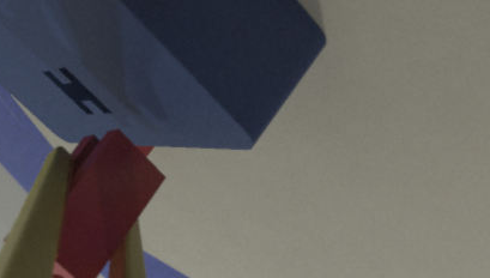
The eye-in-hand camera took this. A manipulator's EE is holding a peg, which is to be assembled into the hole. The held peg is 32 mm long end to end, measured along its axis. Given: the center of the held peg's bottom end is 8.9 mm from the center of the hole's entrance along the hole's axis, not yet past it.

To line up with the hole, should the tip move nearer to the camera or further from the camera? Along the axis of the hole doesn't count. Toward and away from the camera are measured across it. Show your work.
Tip at (124, 156), hole at (76, 92)
Gap along the axis ≈ 8.9 mm
Pushed straight in, it lands at (146, 127)
Its miss has a component of 15.8 px nearer to the camera
Scale that way ≈ 1.19 px/mm
Offset = 15.8 / 1.19 = 13.3 mm
Answer: further

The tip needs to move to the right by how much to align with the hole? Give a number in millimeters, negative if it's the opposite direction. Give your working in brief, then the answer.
Tip at (124, 156), hole at (76, 92)
Gap along the axis ≈ 8.9 mm
Pushed straight in, it lands at (146, 127)
Its miss has a component of 76.6 px to the right
Scale that way ≈ 4.09 px/mm
Offset = 76.6 / 4.09 = 18.7 mm
Answer: -18.7

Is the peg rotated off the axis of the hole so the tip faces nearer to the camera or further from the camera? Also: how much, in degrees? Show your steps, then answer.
Tip at (124, 156)
20 mm back along its center line: (75, 223)
If it were straight, that would be at (71, 224)
The difference has a component of 2.2 px nearer to the camera
At about 0.7 px/mm, that's 2.2 / 0.7 = 3.1 mm
Its back end leans asin(3.1 / 20) = 9° that way, so its tip points further from the camera
Answer: further, 9°

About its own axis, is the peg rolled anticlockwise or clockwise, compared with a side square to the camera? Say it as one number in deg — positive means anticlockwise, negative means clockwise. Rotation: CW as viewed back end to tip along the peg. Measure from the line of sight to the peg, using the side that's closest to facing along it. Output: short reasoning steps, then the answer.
Across its tip, its midline runs from (100, 132) to (146, 179)
Square to the camera, that would run from (96, 135) to (152, 177)
So it's rolled about 21° clockwise
Answer: -21
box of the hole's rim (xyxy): [44, 68, 109, 114]
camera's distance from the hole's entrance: 18.9 cm
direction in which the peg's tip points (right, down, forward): [0.53, -0.72, 0.45]
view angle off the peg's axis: 66°
